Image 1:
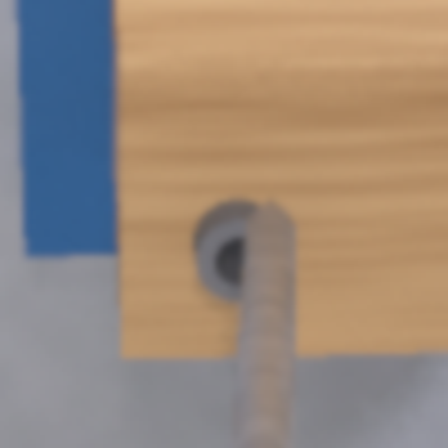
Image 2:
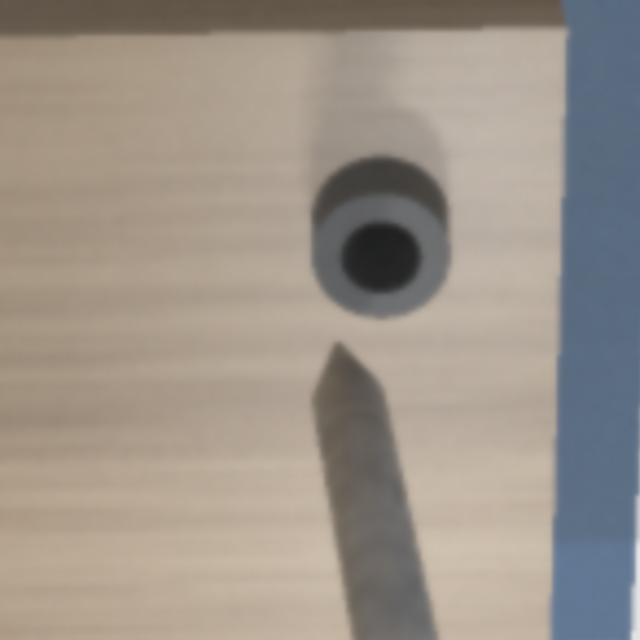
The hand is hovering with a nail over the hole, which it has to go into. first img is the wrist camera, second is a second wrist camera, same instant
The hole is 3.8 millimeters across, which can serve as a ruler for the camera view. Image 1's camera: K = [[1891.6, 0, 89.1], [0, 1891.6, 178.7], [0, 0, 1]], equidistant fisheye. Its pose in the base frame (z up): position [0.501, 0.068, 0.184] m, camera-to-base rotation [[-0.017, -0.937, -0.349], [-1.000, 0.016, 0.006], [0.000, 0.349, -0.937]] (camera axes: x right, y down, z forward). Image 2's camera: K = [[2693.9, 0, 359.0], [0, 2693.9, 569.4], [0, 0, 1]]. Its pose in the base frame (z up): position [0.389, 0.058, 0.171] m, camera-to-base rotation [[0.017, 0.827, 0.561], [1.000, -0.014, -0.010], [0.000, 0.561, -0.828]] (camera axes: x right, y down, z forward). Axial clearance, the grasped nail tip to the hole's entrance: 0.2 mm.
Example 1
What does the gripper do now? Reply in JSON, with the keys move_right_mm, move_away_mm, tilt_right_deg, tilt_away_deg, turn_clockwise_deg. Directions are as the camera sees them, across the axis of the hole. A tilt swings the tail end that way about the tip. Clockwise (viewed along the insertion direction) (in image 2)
{"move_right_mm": 2.0, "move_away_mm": -4.6, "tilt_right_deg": -6, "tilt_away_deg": 0, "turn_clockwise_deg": 0}
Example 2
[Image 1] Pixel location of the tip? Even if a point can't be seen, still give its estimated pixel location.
[271, 202]
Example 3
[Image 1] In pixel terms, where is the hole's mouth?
[241, 261]
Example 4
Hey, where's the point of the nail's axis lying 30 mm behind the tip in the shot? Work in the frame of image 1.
[264, 394]
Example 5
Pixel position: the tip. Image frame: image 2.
[338, 346]
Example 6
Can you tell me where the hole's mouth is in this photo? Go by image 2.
[381, 257]
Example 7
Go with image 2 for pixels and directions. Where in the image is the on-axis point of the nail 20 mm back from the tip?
[384, 582]
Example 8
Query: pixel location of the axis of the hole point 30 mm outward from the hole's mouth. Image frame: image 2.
[386, 631]
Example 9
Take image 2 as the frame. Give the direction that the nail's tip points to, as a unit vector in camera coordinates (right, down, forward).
[-0.10, -0.56, 0.82]
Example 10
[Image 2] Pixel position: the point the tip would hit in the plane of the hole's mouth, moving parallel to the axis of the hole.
[338, 344]
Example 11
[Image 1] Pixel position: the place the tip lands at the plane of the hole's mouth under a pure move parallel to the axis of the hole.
[271, 201]
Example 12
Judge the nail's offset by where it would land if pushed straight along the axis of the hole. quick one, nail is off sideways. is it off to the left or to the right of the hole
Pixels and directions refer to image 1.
to the right
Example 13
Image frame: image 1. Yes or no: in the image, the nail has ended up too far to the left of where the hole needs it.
No
